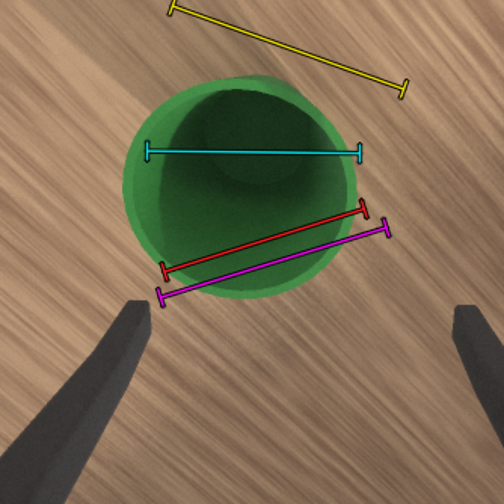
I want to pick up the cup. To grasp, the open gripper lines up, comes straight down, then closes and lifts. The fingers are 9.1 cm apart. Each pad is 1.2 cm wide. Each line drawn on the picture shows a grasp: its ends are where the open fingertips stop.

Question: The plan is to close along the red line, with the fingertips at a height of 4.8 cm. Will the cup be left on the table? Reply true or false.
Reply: true
